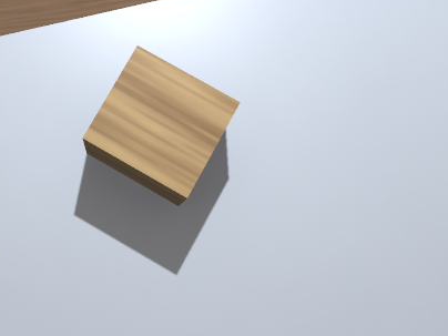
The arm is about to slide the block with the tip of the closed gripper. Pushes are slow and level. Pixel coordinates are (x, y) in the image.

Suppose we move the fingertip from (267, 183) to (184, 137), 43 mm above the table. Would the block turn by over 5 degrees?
No.
